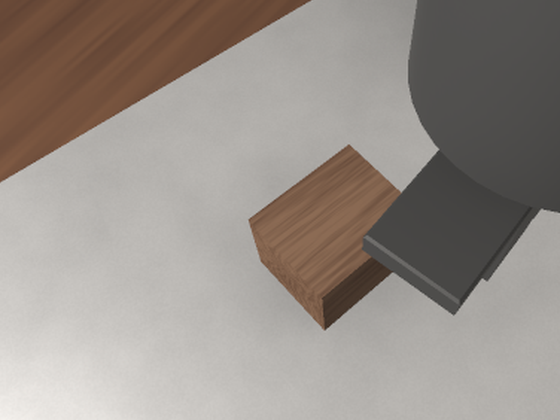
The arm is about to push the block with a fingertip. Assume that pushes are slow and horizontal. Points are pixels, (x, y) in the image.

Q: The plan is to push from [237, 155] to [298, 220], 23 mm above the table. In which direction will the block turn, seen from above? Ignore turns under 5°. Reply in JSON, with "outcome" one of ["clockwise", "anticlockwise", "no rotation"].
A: {"outcome": "anticlockwise"}
